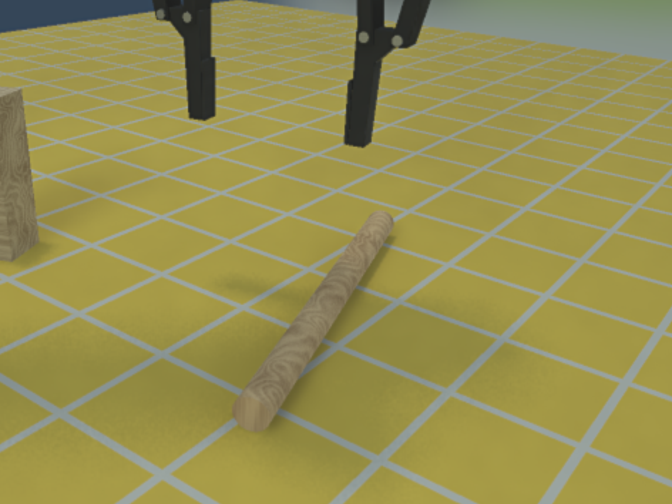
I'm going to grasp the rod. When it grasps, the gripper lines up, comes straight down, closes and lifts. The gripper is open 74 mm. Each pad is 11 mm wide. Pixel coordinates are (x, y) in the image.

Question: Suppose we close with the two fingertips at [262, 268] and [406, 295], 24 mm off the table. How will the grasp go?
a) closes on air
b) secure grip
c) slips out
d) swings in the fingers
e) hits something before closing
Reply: a
